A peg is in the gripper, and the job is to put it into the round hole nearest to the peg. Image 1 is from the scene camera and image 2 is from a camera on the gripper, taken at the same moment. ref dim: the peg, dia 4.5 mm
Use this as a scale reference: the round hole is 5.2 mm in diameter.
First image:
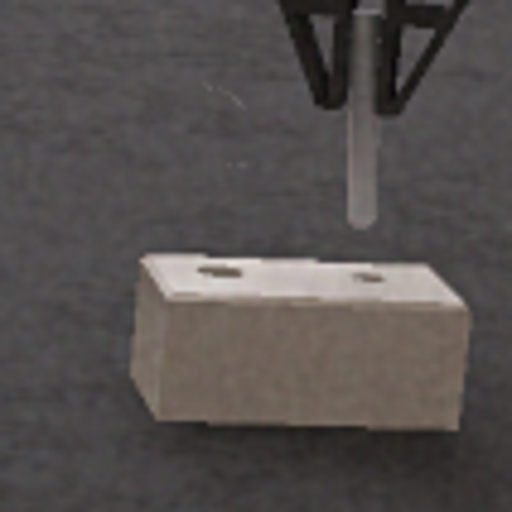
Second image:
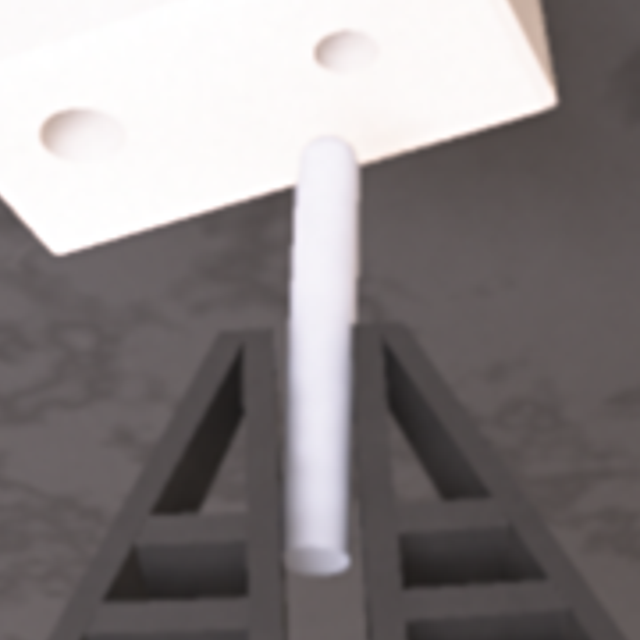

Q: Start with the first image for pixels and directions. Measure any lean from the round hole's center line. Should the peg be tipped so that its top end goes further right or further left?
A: right
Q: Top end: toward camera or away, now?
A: toward
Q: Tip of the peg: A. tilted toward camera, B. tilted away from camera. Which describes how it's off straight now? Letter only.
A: B
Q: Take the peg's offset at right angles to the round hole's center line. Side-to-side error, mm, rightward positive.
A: -1.8 mm
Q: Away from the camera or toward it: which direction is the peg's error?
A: Toward the camera.
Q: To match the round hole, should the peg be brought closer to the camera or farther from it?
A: Farther
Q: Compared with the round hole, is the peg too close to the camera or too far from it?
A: Too close
